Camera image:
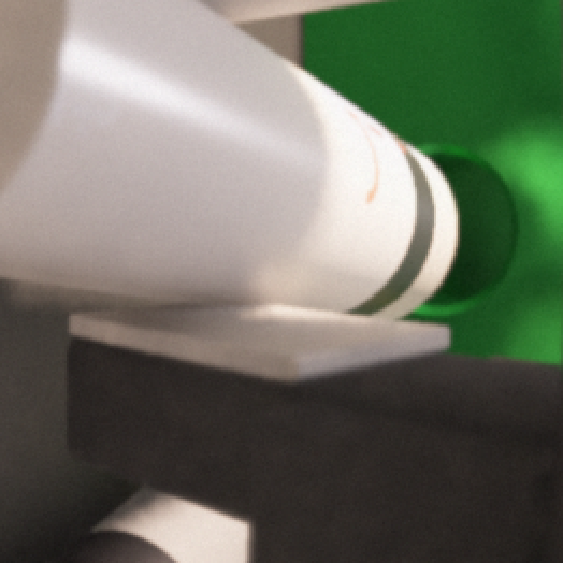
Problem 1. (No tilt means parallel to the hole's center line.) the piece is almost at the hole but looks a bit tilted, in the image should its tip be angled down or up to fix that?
its tip should be angled up.

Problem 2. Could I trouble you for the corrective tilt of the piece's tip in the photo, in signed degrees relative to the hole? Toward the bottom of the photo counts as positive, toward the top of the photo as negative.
-7.6°

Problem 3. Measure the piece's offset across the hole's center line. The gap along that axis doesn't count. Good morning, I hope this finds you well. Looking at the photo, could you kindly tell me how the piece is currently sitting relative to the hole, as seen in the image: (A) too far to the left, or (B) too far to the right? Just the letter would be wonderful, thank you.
B
